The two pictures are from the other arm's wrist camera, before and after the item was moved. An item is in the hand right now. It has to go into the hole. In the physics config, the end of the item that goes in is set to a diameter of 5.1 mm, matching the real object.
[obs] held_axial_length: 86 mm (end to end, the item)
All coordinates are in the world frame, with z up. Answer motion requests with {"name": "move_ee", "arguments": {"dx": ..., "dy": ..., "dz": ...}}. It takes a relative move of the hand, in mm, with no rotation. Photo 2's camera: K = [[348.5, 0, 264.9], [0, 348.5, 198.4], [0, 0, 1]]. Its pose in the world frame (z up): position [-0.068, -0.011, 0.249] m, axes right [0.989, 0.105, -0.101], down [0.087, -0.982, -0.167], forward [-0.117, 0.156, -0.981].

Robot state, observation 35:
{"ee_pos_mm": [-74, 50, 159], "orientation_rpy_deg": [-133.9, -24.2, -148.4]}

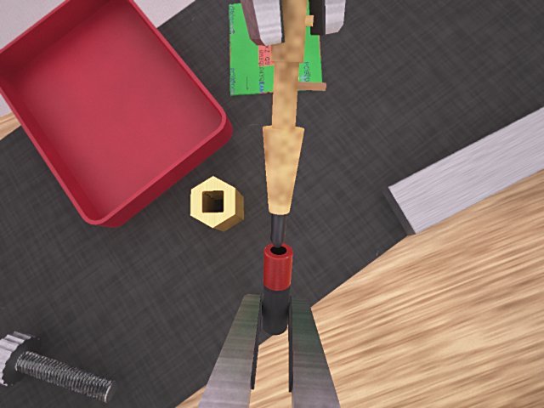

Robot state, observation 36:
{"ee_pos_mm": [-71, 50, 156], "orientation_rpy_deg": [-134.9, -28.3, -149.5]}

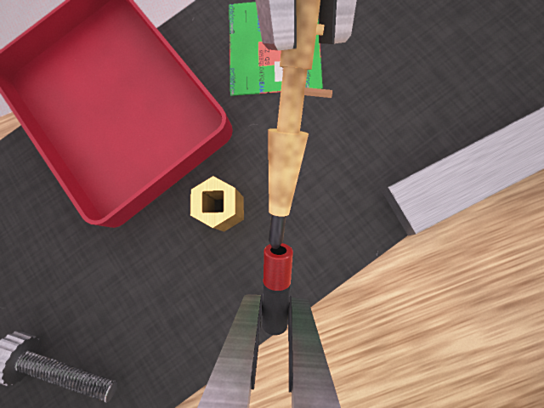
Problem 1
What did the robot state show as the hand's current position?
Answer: [-71, 50, 156]
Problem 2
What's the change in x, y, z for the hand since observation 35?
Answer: [3, 0, -3]
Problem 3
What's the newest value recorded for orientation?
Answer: [-134.9, -28.3, -149.5]
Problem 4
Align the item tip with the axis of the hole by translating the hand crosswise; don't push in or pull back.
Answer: {"name": "move_ee", "arguments": {"dx": 1, "dy": 0, "dz": 0}}
